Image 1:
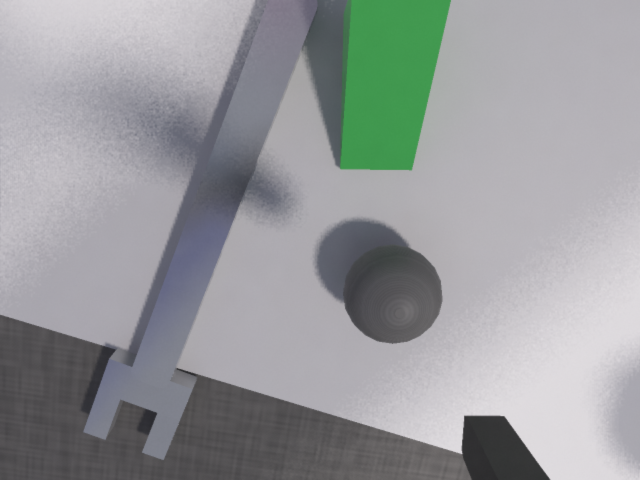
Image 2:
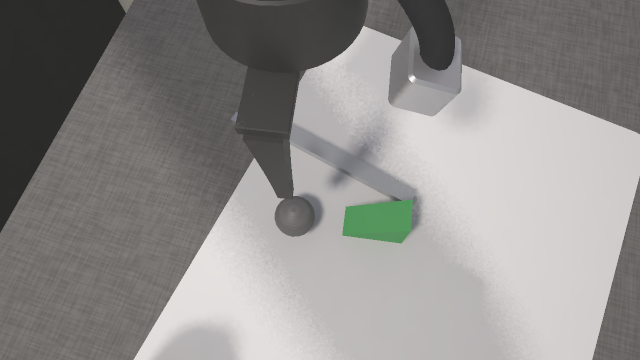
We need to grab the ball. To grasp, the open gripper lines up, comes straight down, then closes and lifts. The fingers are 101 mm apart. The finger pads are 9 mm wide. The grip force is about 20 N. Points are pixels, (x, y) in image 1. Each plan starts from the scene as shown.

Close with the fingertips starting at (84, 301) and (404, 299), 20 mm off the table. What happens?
A finger hits the ball on the way in.

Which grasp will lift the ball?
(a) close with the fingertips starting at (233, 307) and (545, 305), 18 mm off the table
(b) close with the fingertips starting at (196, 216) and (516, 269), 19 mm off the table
(a)

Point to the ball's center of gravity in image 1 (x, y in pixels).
(392, 293)
